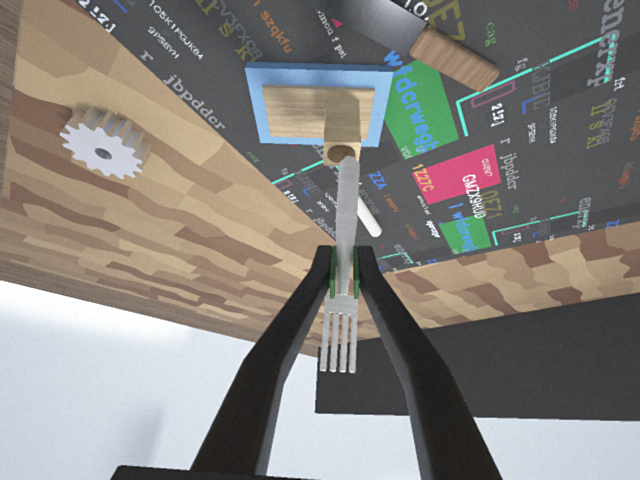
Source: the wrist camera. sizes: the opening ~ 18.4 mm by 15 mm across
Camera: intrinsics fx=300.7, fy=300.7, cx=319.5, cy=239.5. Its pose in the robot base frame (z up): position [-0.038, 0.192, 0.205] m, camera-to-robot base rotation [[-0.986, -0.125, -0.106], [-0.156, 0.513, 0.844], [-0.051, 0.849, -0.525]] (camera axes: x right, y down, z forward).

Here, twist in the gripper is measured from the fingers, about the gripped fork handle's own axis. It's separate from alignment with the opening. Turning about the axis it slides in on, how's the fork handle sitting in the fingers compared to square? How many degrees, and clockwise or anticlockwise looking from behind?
27 degrees clockwise

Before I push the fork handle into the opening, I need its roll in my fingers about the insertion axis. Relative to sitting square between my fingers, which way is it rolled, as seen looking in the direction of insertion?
Clockwise

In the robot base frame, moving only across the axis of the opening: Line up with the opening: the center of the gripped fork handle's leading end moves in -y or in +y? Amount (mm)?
0.1 mm -y

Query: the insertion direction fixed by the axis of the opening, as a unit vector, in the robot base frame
[0.00, 0.00, -1.00]

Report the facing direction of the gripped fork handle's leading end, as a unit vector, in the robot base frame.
[0.00, -0.21, -0.98]

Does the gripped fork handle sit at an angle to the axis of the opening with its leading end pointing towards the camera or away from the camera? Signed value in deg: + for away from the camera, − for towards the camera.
-12

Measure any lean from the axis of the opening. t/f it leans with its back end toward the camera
false

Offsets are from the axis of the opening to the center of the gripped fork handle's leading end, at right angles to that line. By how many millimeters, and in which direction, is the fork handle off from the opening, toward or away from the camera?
1.3 mm away from the camera

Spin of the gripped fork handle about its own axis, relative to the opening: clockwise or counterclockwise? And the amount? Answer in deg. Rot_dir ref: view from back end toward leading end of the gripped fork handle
23° clockwise

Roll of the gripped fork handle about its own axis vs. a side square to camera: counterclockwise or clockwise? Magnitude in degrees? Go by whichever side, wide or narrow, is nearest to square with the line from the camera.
26° clockwise

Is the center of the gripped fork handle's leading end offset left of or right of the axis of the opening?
Right

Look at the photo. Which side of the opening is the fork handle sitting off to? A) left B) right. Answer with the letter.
B

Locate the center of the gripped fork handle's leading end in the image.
(350, 159)

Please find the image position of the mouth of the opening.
(341, 154)

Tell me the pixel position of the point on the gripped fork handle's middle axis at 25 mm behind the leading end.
(348, 194)

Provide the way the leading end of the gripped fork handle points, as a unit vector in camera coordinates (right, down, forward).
[0.08, -0.94, 0.34]

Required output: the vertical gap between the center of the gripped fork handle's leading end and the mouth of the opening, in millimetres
3.0

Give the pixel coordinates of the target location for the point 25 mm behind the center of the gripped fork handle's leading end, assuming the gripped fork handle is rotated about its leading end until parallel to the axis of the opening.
(350, 189)

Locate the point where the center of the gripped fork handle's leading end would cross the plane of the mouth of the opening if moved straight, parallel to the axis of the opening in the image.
(350, 155)
